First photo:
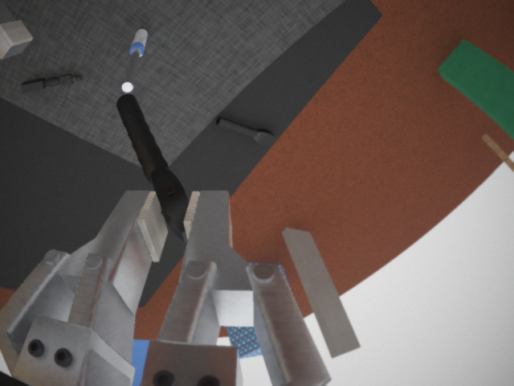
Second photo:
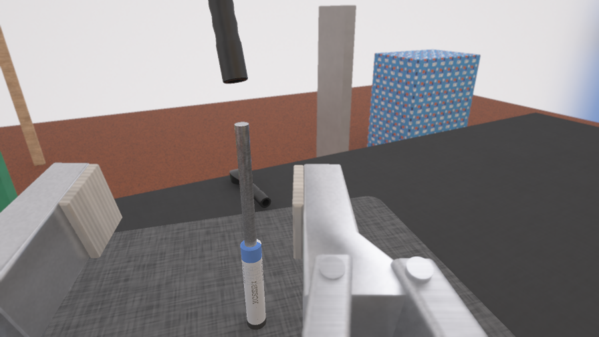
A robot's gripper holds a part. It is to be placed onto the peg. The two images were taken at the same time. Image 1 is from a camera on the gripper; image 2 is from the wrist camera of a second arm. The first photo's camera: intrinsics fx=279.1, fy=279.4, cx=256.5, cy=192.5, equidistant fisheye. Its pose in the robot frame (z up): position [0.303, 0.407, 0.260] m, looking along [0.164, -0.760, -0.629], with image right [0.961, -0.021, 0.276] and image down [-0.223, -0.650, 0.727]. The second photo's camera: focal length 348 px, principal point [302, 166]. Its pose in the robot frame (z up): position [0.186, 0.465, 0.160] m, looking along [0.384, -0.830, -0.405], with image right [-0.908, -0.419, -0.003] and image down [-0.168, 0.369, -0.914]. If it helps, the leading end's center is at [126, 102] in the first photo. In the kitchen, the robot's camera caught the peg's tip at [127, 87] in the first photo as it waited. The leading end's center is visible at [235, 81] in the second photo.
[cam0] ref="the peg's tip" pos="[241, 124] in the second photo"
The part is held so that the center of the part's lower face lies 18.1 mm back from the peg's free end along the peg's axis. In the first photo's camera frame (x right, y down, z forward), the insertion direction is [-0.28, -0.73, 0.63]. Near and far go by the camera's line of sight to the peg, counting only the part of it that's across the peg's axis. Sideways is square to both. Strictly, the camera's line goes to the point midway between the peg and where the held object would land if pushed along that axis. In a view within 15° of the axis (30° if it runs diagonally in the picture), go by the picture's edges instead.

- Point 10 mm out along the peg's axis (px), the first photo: [125, 95]
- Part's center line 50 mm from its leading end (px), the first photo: [159, 176]
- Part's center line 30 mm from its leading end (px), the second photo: [221, 6]
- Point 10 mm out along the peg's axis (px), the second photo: [239, 101]
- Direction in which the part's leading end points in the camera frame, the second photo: [0.17, 0.98, 0.10]
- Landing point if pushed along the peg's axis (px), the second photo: [239, 123]
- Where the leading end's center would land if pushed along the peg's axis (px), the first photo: [129, 86]

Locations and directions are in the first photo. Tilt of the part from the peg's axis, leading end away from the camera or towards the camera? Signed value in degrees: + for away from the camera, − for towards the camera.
-3

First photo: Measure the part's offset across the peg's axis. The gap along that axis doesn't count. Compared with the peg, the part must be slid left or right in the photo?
Left

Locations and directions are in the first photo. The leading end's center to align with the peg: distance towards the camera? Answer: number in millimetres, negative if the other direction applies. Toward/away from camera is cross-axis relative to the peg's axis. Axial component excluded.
-0.6
